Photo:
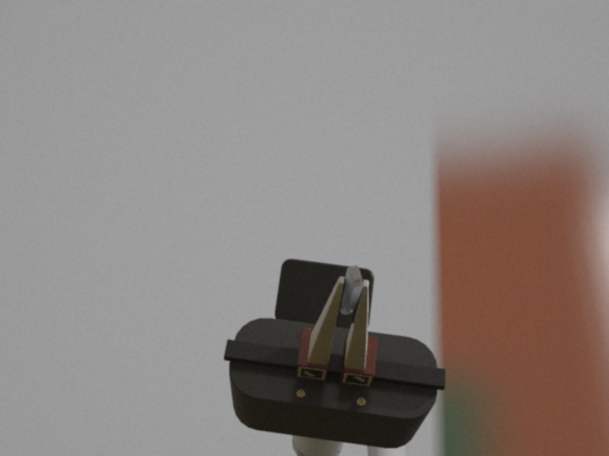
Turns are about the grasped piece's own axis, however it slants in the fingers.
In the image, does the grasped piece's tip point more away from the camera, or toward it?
toward

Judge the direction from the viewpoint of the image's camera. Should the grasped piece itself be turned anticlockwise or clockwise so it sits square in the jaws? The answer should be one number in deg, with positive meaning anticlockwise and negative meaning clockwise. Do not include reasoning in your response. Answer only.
-24

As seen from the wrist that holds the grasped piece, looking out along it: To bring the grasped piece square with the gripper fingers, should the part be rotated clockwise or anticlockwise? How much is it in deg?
anticlockwise, 24°

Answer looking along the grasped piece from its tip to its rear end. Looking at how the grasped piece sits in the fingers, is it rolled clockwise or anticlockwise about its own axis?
anticlockwise
